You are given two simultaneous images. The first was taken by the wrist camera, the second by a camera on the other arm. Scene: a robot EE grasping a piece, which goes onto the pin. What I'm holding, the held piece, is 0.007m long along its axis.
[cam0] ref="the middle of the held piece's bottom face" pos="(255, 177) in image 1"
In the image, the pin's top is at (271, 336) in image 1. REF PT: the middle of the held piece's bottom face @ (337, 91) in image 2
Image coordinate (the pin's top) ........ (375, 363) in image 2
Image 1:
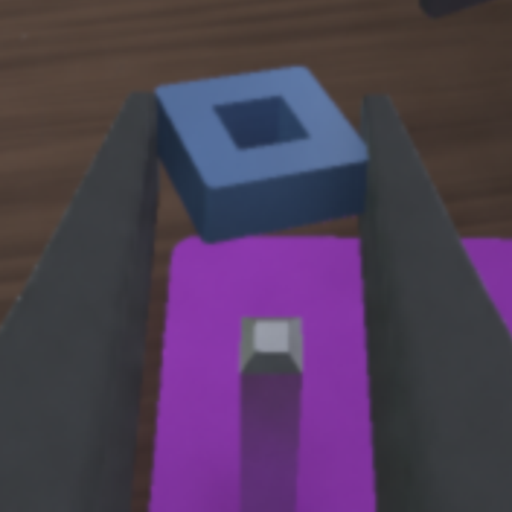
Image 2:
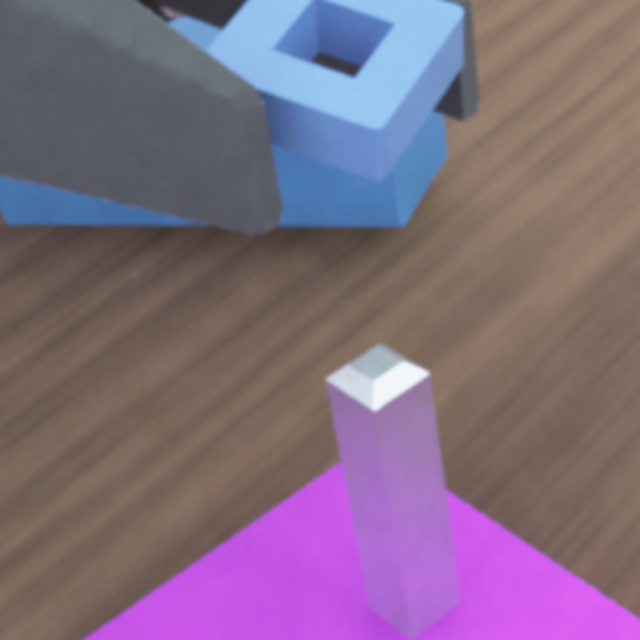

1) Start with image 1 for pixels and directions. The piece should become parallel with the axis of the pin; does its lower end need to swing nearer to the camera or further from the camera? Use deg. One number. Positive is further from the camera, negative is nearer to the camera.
13
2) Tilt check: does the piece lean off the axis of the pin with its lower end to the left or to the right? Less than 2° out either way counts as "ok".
left
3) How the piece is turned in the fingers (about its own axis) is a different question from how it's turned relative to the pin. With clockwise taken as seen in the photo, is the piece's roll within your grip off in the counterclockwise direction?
Yes
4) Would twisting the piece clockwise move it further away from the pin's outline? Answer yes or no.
No
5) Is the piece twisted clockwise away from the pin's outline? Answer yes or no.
No
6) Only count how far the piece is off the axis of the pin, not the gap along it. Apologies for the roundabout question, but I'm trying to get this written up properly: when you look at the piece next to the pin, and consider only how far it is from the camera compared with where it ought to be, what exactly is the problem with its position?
It's too close to the camera
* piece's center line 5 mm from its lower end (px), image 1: (259, 135)
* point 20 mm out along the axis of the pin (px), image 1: (274, 222)
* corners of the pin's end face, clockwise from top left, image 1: (255, 321), (287, 321), (288, 351), (254, 351)
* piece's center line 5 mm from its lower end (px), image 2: (335, 49)
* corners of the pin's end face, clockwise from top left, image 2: (347, 364), (377, 345), (403, 361), (373, 381)
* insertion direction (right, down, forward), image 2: [-0.02, 0.78, 0.62]
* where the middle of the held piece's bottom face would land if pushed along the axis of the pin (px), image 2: (377, 343)
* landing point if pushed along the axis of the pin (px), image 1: (252, 352)
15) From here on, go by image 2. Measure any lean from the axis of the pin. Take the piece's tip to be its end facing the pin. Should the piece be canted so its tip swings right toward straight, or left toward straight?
Right
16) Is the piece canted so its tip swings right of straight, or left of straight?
Left
